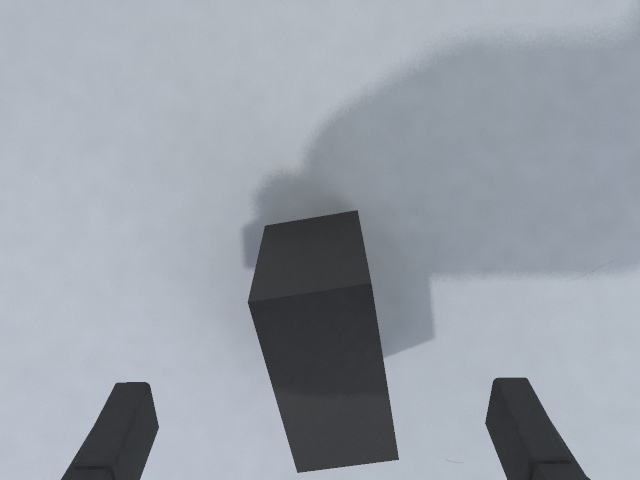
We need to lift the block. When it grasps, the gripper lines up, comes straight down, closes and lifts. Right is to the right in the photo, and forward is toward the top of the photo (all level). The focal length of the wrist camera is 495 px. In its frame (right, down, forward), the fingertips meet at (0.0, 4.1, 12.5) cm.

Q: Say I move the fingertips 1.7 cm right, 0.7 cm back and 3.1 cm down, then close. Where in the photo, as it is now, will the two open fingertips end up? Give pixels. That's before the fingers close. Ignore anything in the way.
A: (242, 350) and (509, 347)

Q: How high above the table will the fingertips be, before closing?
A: 2.9 cm

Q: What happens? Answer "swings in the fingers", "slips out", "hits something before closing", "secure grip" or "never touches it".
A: secure grip

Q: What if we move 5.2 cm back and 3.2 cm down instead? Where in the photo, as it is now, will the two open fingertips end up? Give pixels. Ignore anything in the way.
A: (203, 447) and (438, 444)

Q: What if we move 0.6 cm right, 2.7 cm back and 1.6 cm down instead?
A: (204, 430) and (478, 427)
